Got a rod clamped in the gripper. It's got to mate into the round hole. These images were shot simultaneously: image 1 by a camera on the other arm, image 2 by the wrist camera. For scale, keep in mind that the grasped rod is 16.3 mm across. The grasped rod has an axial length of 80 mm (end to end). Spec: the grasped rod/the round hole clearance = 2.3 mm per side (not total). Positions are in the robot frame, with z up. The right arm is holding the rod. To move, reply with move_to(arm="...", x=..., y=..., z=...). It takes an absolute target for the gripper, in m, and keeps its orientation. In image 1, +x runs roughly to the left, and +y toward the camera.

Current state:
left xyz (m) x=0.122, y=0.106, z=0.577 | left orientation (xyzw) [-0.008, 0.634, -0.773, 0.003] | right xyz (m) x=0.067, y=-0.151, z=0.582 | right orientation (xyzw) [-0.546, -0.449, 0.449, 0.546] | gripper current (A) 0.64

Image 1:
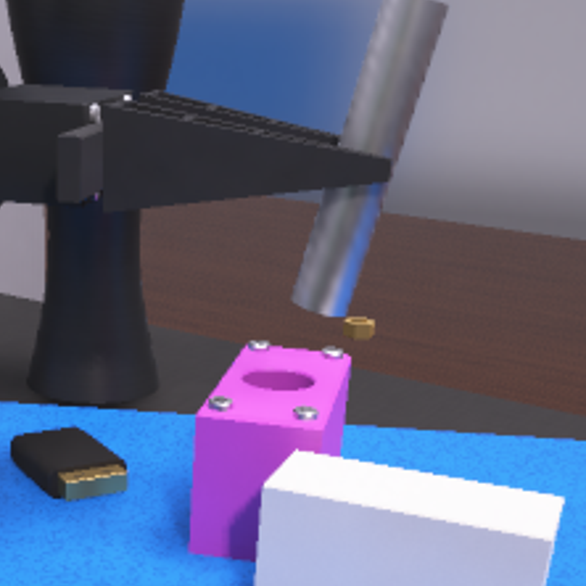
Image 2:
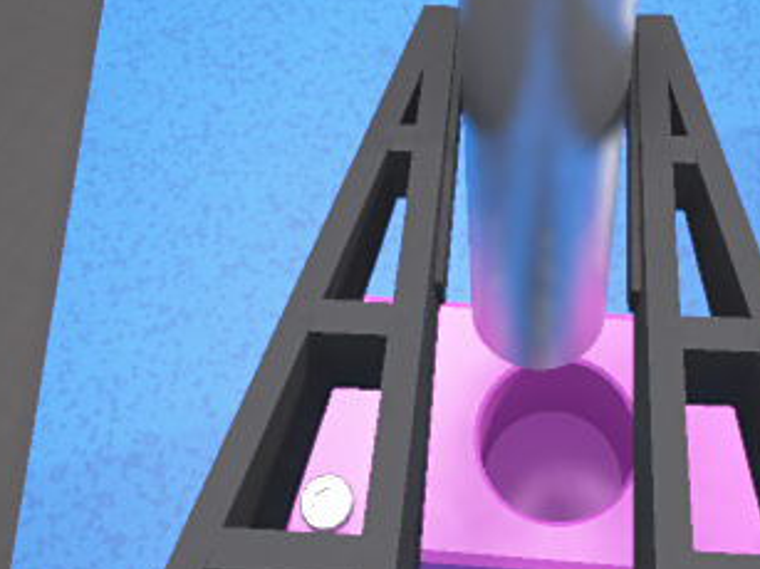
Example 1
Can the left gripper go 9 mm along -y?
move_to(arm="left", x=0.122, y=0.097, z=0.577)

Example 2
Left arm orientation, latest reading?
[-0.008, 0.634, -0.773, 0.003]
